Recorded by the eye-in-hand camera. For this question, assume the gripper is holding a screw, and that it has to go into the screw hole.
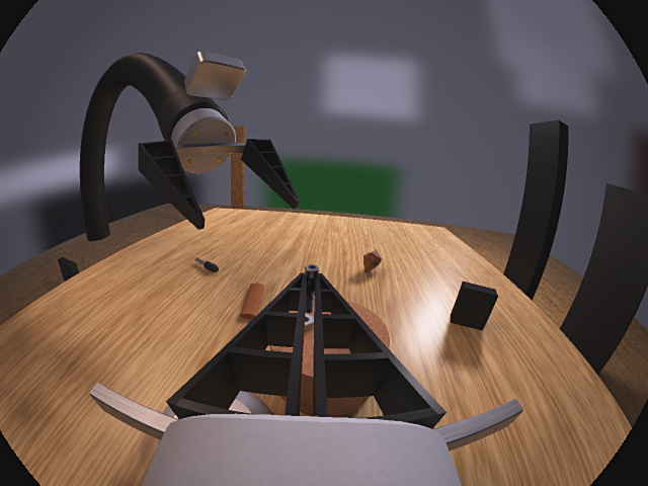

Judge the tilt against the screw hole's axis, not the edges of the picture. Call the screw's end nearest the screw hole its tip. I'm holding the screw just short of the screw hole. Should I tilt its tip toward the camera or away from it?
Toward the camera.

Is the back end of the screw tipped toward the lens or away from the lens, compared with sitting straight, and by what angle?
Toward the lens, 3°

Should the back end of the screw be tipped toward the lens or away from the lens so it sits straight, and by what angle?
Away from the lens, 3°

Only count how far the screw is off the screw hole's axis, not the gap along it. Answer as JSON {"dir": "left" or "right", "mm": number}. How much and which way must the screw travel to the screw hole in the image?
{"dir": "left", "mm": 2.2}

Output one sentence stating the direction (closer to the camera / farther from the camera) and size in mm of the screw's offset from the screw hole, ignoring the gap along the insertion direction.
The screw is 4.9 mm closer to the camera.
